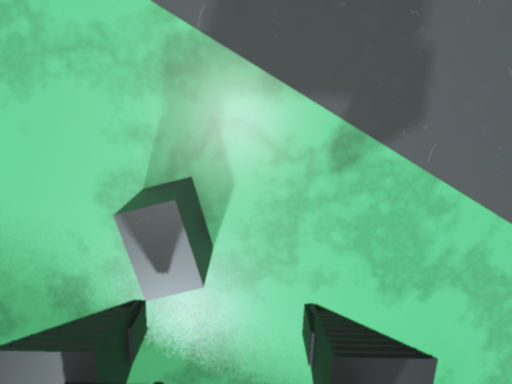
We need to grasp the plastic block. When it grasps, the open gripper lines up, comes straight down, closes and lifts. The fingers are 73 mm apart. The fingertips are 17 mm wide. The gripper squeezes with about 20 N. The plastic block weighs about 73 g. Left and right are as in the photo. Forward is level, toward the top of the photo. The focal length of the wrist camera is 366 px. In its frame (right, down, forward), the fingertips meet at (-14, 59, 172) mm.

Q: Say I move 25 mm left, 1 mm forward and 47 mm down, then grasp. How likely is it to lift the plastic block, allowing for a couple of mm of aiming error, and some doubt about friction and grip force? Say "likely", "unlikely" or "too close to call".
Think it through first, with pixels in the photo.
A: Open fingertips: (126, 266) and (250, 269)
Their height above the table: 26 mm
Way in: clear.
The fingers overlap it by 25 mm from their tips.
Width at the pads: 35 mm
Once gripped, the pads press on it about 10° from head-on.
Weight: about 73 g
Center of mass: (170, 233), 22 mm horizontally from the middle of where it's gripped
The pads can hold that.
Answer: likely
